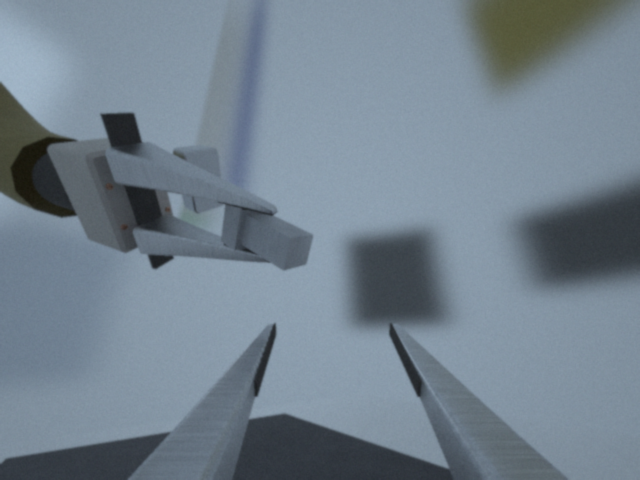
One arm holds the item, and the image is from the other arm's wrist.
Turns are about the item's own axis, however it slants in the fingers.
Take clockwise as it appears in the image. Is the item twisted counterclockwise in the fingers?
no
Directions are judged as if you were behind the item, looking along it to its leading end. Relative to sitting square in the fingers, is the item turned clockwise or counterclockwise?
counterclockwise
